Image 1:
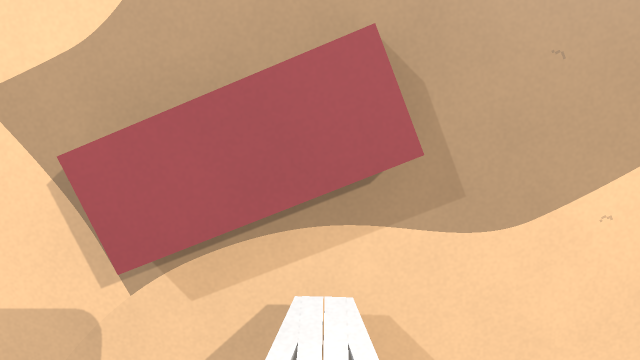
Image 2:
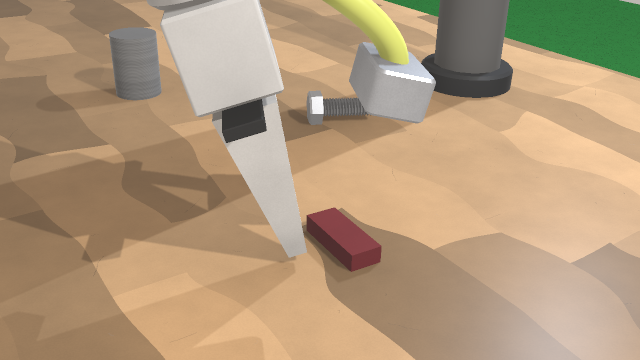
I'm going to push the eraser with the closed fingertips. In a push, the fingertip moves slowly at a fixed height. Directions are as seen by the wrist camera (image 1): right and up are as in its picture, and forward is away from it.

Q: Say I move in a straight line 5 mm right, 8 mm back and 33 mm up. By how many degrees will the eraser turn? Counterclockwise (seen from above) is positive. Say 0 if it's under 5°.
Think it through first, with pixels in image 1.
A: The push goes from [323, 321] to [355, 115].
In image 1, it goes mostly up.
The center of mass is at [244, 149].
The push's line passes right of the center of mass.
Pushing up, right of the center of mass, turns it counterclockwise.
Answer: 28
